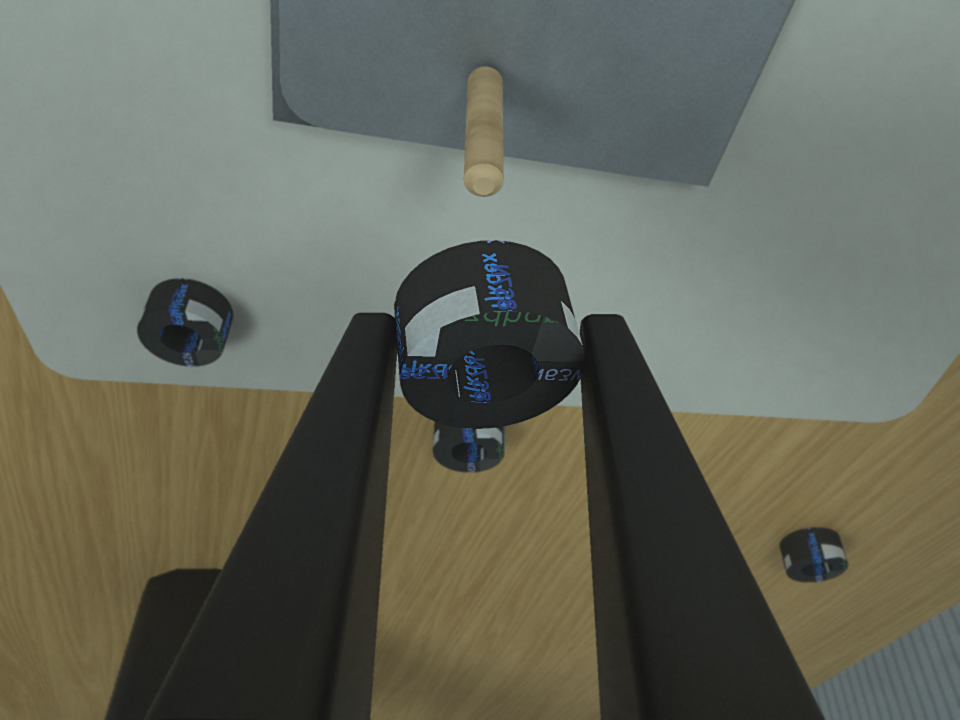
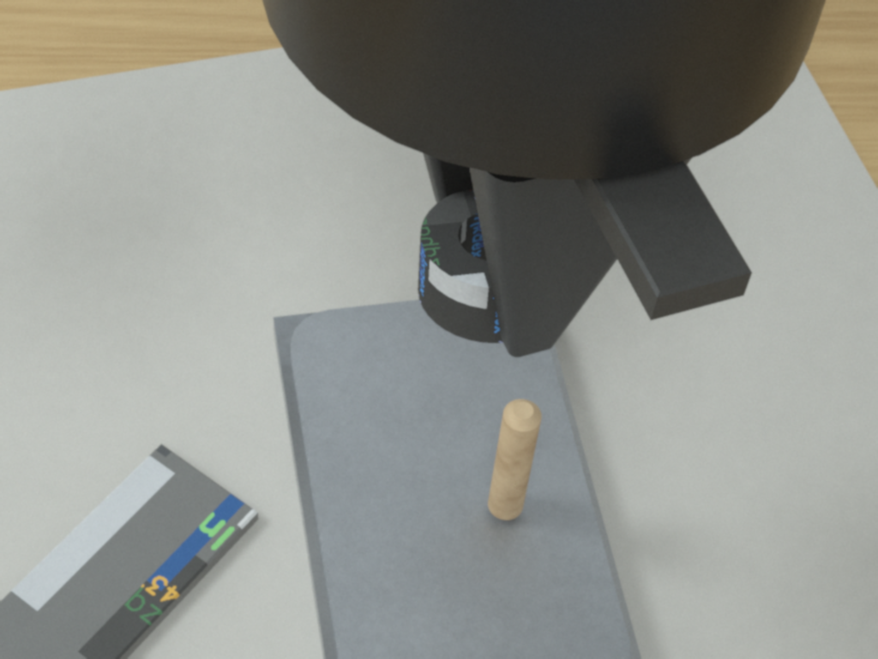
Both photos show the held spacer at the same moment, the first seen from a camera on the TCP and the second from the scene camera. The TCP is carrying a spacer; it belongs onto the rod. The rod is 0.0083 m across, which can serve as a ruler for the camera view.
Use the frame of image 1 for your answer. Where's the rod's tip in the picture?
(483, 186)

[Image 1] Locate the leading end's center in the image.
(480, 304)

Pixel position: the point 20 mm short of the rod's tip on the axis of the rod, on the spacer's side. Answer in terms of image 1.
(482, 251)

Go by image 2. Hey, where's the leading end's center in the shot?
(489, 292)

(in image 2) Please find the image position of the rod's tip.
(523, 410)

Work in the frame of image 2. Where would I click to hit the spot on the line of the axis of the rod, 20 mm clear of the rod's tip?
(533, 356)

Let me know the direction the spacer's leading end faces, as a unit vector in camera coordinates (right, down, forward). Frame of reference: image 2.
[-0.04, 0.70, 0.71]

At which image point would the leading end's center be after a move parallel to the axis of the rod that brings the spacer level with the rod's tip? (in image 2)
(470, 424)

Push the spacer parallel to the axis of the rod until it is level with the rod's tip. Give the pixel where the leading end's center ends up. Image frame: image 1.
(483, 135)

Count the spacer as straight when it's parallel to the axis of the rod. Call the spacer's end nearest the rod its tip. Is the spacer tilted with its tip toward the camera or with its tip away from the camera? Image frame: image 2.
It's tilted 8° with its tip toward the camera.

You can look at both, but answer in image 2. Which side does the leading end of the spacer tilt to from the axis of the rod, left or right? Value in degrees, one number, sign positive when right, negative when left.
+2

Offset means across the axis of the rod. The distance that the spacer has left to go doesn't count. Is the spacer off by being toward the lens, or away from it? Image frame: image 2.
Toward the lens, 6 mm.
